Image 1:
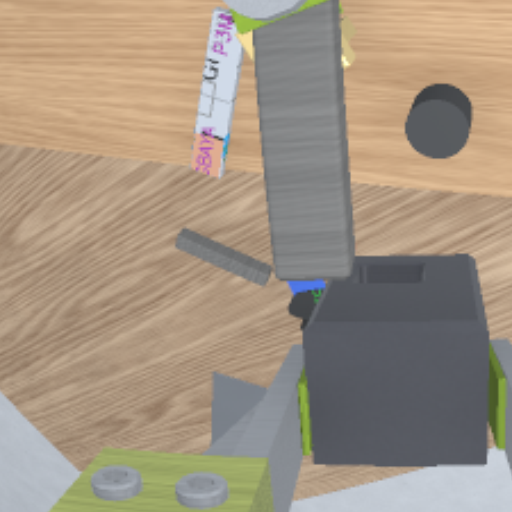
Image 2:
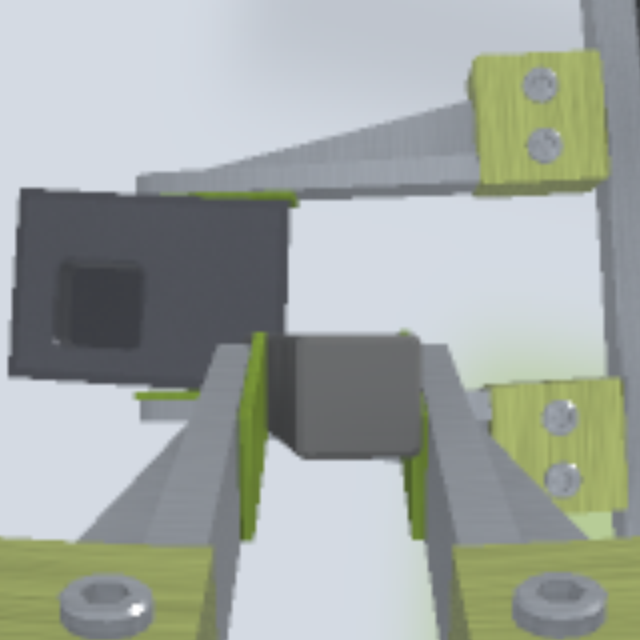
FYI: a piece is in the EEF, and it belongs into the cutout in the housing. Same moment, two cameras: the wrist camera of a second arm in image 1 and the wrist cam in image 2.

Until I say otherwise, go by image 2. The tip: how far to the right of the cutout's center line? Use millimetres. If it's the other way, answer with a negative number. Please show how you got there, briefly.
Tip at (282, 373), cutout at (98, 304)
Gap along the axis ≈ 7.7 mm
Pushed straight in, it lands at (282, 373)
Its miss has a component of 184.9 px to the right
Scale that way ≈ 8.24 px/mm
Offset = 184.9 / 8.24 = 22.4 mm
So: 22.4
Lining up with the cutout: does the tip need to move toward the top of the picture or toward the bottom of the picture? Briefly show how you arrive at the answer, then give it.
Tip at (282, 373), cutout at (98, 304)
Gap along the axis ≈ 7.7 mm
Pushed straight in, it lands at (282, 373)
Its miss has a component of 65.2 px toward the bottom of the picture
Scale that way ≈ 8.18 px/mm
Offset = 65.2 / 8.18 = 8.0 mm
So: up
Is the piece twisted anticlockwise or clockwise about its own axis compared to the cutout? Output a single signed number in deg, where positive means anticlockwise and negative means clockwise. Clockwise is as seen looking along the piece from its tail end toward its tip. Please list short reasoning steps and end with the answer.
Across its tip, its midline runs from (282, 408) to (282, 339)
Matched to the cutout, that would run from (281, 408) to (283, 339)
So it's rolled about 2° anticlockwise
So: 2
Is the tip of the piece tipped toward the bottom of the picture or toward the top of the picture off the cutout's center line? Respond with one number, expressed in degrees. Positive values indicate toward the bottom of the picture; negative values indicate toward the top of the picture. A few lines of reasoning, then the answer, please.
Tip at (282, 373)
50 mm back along its center line: (351, 394)
If it were straight, that would be at (286, 381)
The difference has a component of 12.8 px toward the bottom of the picture
At about 13.18 px/mm, that's 12.8 / 13.18 = 1.0 mm
Its tail end leans asin(1.0 / 50) = 1° that way, so its tip points toward the top of the picture
So: -1
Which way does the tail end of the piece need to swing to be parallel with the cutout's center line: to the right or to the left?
left
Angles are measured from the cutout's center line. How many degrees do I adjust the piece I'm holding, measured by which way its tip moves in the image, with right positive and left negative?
6°
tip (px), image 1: (317, 267)
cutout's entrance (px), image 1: (389, 272)
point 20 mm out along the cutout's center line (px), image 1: (384, 146)
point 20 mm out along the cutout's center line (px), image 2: (72, 296)
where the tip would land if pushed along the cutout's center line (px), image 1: (320, 324)
